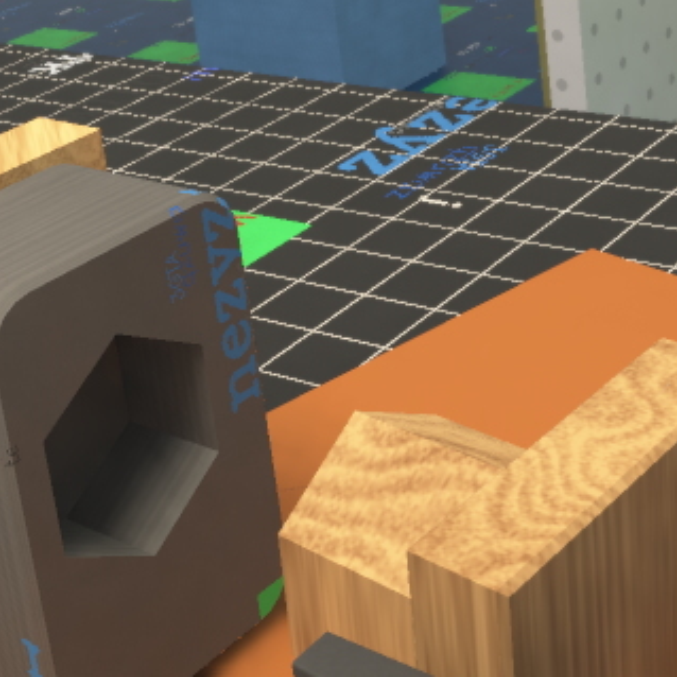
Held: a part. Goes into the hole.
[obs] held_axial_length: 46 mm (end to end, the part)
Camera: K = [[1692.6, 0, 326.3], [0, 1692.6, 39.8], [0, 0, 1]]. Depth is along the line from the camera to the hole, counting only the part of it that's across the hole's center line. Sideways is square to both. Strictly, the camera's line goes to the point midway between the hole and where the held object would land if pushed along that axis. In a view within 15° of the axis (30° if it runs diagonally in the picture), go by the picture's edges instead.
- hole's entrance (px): (136, 447)
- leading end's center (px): (366, 531)
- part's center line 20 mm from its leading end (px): (477, 581)
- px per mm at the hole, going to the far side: 4.2
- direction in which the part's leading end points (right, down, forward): [-0.75, -0.16, 0.64]
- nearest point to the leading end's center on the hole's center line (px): (361, 528)
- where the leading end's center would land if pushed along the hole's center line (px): (141, 450)

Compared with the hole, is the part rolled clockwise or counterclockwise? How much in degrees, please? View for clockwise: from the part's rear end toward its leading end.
counterclockwise, 1°

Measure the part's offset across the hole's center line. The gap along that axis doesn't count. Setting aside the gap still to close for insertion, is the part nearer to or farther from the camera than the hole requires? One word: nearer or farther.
farther

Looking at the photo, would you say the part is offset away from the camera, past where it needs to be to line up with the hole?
Yes
